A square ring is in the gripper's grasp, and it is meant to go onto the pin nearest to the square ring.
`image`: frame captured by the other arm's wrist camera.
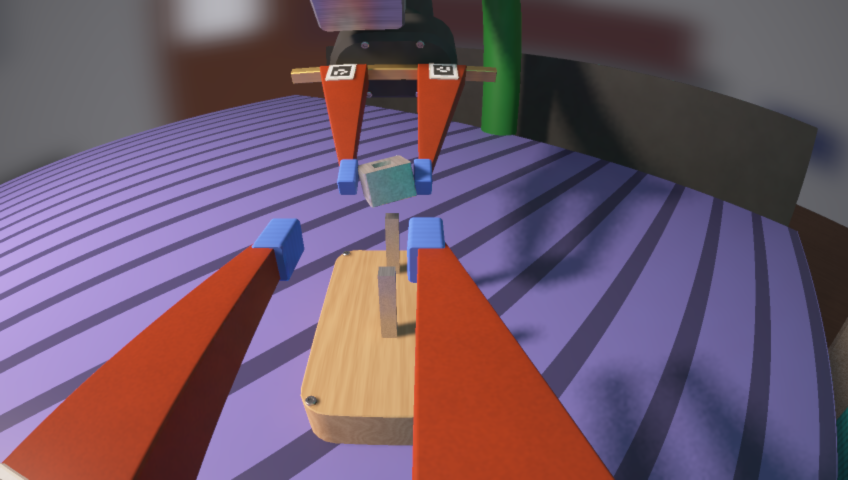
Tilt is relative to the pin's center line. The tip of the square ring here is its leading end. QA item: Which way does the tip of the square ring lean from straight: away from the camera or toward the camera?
The tip leans 6° toward the camera.
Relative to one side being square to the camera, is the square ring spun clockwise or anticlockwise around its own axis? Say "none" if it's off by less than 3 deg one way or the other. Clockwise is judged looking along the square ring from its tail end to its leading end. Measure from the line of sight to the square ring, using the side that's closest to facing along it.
Anticlockwise
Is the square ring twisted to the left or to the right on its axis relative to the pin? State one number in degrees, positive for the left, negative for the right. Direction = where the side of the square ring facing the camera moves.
-17
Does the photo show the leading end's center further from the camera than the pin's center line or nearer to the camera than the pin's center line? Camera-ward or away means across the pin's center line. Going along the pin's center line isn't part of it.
Nearer
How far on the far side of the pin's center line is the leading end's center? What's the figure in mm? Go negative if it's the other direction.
-8.0
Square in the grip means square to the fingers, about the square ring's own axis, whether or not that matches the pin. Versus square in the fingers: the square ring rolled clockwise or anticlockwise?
Anticlockwise
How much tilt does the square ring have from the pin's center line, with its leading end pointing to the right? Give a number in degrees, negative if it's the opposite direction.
+10
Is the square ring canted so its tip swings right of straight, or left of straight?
Right
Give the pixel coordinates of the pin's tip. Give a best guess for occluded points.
[392, 216]
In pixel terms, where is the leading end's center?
[389, 196]
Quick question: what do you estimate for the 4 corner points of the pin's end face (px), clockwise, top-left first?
[385, 213], [398, 213], [398, 219], [384, 219]
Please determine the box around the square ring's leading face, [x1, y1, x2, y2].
[363, 185, 417, 208]
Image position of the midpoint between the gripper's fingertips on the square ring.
[384, 188]
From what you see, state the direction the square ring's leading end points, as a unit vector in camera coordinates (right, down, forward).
[0.17, 0.90, 0.41]
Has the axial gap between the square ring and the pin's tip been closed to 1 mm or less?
No
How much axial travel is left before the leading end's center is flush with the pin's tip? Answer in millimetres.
14.5 mm
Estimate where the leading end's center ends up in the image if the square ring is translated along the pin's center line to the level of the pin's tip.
[390, 223]
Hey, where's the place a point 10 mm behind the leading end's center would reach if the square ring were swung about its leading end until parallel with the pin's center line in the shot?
[389, 176]
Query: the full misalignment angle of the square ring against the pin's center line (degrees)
12
